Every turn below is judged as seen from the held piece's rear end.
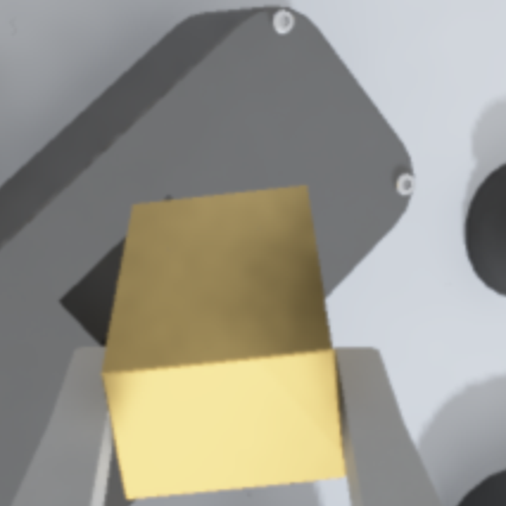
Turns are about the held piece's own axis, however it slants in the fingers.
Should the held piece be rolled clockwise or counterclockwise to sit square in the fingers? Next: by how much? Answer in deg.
clockwise, 7°
